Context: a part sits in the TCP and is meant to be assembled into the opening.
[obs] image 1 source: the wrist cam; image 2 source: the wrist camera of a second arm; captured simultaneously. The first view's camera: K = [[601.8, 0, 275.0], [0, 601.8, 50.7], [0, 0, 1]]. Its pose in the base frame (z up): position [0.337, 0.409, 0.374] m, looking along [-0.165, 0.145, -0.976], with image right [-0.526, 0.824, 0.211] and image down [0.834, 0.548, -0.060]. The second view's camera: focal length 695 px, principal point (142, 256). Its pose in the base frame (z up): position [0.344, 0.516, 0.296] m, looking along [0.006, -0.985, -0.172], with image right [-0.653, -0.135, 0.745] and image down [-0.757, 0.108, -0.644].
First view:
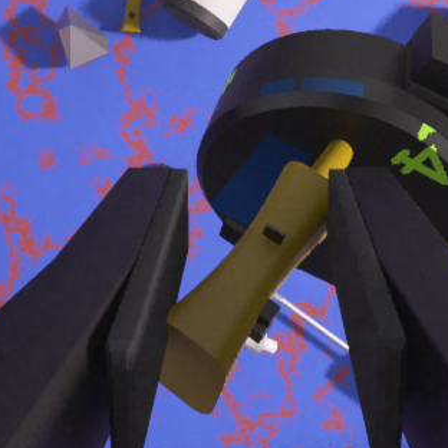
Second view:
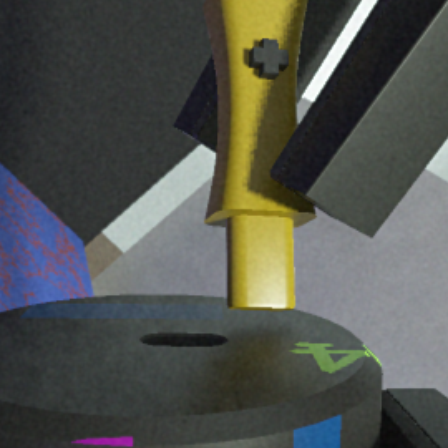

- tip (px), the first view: (337, 158)
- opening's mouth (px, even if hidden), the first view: (344, 195)
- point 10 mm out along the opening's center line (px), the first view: (335, 249)
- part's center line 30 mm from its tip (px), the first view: (223, 313)
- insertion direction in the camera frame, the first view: [0.22, -0.62, 0.76]
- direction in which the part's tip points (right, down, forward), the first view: [0.49, -0.43, 0.76]
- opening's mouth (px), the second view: (183, 339)
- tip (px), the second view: (261, 308)
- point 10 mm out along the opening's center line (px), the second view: (183, 244)
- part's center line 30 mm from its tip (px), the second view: (255, 57)
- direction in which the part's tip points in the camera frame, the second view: [-0.01, 0.98, -0.18]
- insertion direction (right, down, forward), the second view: [0.01, 0.99, 0.16]
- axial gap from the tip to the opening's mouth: 1.9 mm
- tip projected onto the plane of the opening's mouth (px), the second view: (260, 324)
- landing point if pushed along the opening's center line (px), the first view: (338, 149)
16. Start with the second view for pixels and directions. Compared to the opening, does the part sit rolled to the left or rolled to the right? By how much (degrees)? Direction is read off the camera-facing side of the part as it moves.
right, 14 degrees
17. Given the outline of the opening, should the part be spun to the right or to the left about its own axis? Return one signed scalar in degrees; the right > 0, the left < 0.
-14
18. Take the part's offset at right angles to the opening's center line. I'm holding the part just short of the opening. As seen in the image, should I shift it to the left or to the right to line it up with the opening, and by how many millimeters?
To the left, 8.2 mm
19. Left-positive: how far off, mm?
-8.2 mm
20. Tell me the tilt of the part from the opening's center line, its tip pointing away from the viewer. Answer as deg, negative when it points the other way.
-19
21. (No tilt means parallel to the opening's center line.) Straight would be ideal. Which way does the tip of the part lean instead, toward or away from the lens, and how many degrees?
Toward the lens, 19°
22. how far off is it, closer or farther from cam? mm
farther, 6.7 mm
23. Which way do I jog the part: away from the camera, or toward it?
toward
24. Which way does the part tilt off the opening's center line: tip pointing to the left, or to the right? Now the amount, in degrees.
right, 1 degree
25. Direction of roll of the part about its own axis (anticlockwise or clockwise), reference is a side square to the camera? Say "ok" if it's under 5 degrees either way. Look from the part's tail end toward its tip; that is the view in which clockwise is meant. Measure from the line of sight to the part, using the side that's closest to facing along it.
anticlockwise
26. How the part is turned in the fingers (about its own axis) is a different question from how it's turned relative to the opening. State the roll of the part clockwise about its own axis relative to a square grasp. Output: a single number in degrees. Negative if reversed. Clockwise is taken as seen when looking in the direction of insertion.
15
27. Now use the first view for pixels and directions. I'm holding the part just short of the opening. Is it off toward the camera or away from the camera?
It's off toward the camera.
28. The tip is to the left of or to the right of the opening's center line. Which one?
left
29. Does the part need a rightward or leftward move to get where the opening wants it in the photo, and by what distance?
Rightward, 2.1 mm
